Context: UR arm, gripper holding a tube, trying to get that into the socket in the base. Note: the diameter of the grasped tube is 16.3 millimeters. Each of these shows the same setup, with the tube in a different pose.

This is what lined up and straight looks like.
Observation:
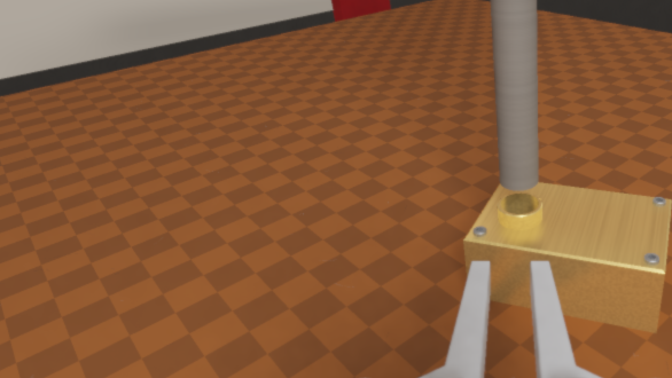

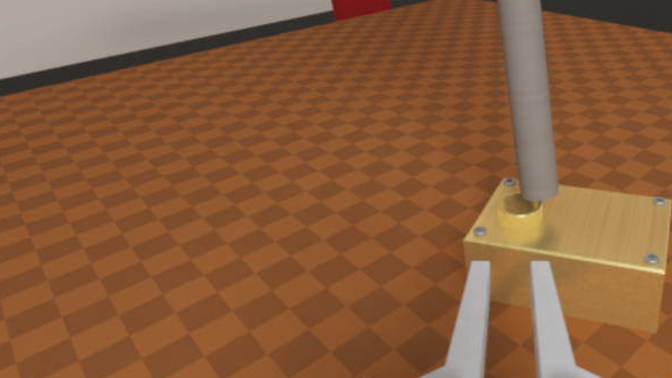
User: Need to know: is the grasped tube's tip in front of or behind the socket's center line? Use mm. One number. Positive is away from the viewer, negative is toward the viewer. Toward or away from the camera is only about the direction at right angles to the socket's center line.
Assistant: 0.5
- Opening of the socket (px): x=519, y=203
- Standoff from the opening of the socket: 4.5 mm

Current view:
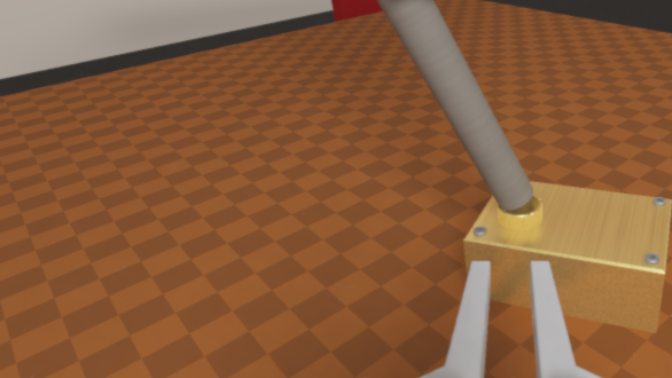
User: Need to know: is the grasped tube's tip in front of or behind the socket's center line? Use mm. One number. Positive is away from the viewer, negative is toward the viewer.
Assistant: -0.7
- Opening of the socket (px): x=519, y=203
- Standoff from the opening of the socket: 4.0 mm

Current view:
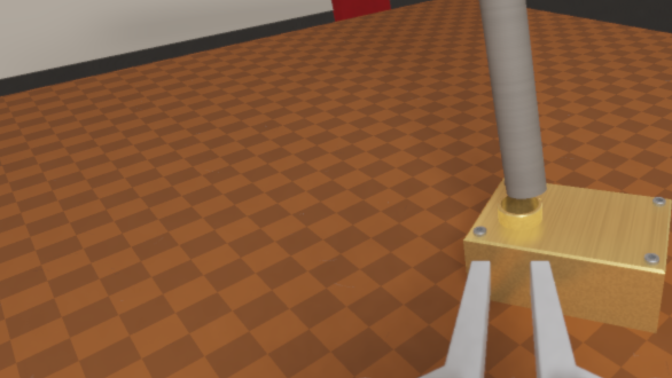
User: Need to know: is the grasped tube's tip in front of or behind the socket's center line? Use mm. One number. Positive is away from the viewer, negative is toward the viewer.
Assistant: -10.8
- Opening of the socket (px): x=519, y=203
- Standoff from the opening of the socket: 13.1 mm

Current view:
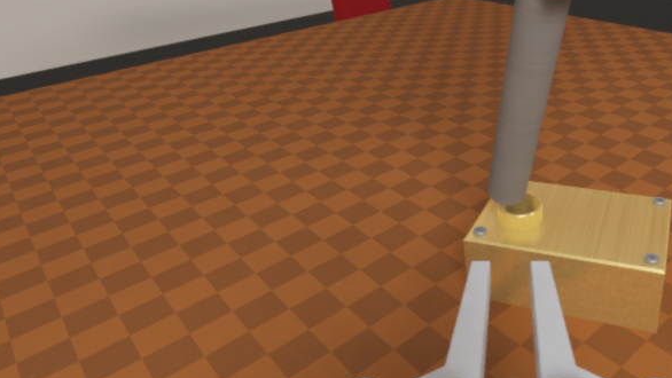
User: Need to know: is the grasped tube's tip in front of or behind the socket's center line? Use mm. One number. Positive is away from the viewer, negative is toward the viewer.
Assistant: -1.8
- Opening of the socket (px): x=519, y=203
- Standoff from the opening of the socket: 7.8 mm

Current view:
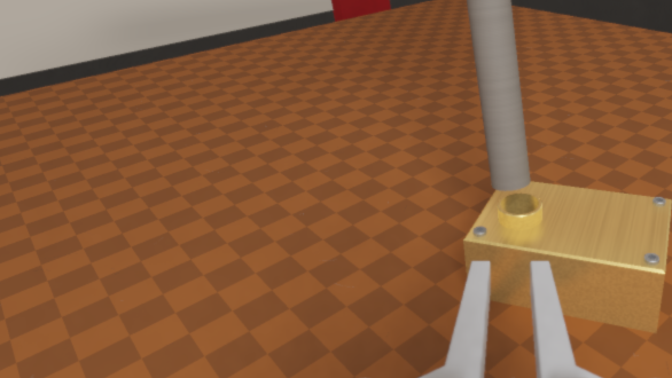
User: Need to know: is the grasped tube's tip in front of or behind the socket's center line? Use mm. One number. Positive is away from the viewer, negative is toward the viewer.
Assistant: -1.2
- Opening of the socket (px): x=519, y=203
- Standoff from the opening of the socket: 11.0 mm

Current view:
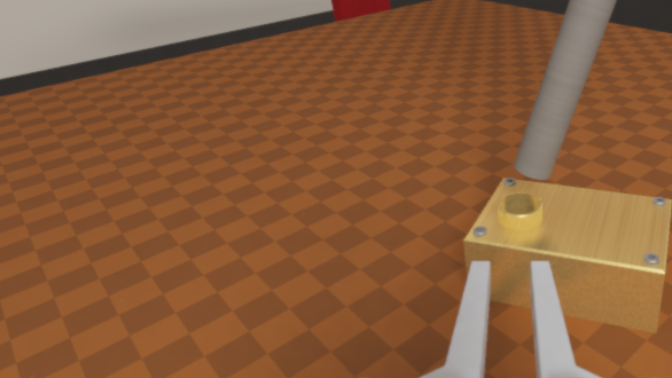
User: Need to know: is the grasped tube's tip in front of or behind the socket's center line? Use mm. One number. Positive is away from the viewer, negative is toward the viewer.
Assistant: 4.5
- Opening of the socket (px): x=519, y=203
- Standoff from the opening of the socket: 13.9 mm

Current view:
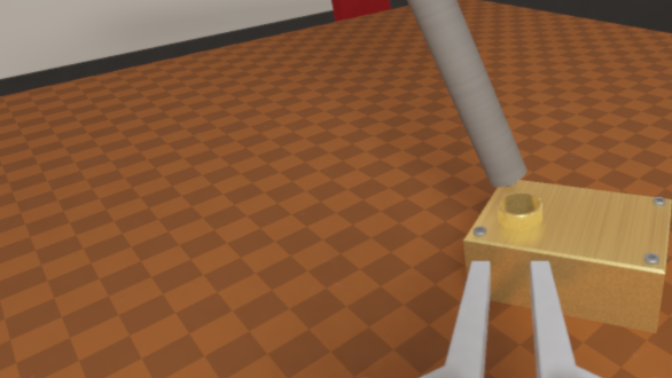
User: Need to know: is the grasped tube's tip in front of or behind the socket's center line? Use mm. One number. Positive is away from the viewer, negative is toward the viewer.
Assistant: -2.3
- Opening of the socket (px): x=519, y=203
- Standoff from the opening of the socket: 15.0 mm
